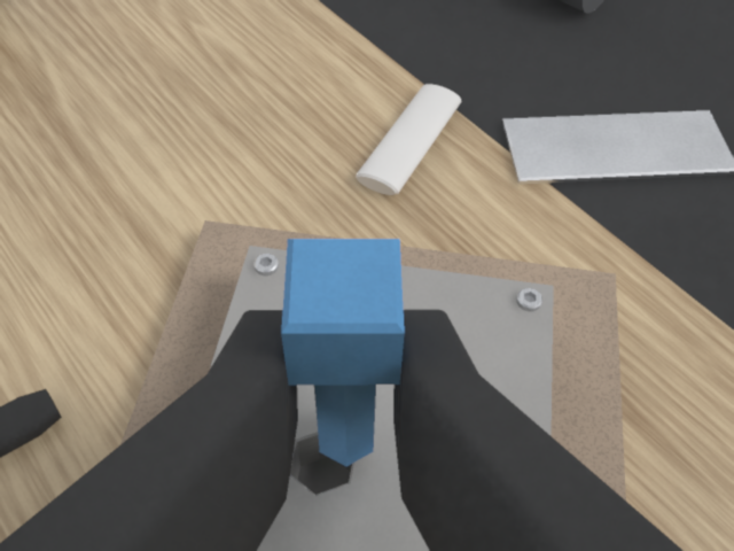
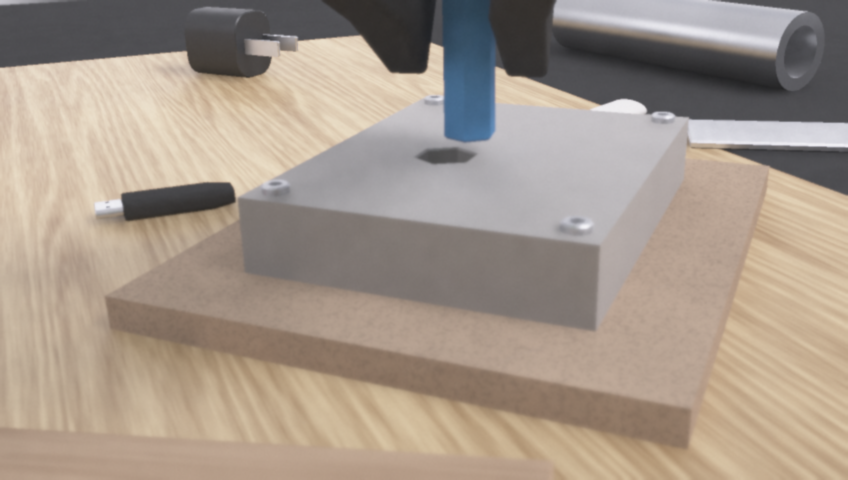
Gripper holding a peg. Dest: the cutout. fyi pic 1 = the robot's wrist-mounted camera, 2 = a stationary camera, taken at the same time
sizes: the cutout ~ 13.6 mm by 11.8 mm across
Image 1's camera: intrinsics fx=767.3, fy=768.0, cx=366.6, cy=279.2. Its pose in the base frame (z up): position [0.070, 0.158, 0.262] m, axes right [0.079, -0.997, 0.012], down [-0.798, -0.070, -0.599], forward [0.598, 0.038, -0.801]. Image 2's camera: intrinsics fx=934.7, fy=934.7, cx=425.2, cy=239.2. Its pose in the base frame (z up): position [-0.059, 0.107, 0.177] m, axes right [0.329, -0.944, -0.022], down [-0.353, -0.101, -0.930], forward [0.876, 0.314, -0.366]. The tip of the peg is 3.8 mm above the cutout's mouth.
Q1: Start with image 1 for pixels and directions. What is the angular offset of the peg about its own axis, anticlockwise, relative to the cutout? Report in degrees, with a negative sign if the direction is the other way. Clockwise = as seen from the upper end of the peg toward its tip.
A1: 10

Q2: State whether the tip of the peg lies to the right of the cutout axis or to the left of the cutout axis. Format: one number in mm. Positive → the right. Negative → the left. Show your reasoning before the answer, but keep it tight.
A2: Tip at [346, 439], cutout at [322, 461]
Gap along the axis ≈ 3.8 mm
Pushed straight in, it lands at [346, 447]
Its miss has a component of 25.2 px to the right
Scale that way ≈ 5.03 px/mm
Offset = 25.2 / 5.03 = 5.0 mm
So: 5.0

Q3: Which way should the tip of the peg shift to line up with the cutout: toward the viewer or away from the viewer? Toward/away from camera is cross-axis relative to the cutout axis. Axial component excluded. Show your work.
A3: Image 1: tip at [346, 439], cutout at [322, 461]
Image 2: tip at [469, 136], cutout at [445, 155]
Let g be the gap along the axis, d the offset away from image 1's camera, and s the offset to the right in image 1
s ≈ 5.0 mm
In image 1 it looks 3.7 mm out along the axis: 0.4 g + 0.92 d - 0.04 s = 3.7
In image 2 it looks 4.1 mm out along the axis: 0.96 g + 0.28 d - 0.05 s = 4.1
Solving: g = 3.8 mm, d = 2.6 mm
So: Toward
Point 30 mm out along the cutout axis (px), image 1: [316, 387]
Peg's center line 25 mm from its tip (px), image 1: [345, 375]
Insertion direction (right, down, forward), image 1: [-0.01, 0.60, 0.80]
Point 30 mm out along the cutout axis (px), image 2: [443, 18]
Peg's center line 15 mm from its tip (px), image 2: [469, 69]
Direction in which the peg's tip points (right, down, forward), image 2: [0.02, 0.93, 0.37]
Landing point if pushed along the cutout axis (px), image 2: [469, 152]
